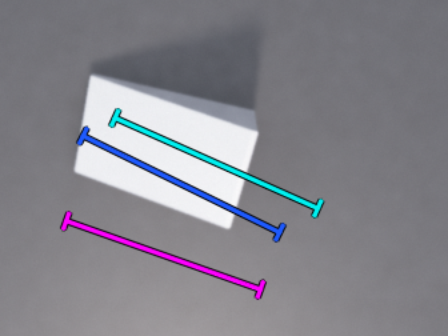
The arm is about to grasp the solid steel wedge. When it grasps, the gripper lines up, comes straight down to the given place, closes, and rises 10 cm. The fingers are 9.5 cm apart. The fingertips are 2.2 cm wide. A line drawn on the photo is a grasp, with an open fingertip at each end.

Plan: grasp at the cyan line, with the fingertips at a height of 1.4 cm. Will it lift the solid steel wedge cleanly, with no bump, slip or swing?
No.
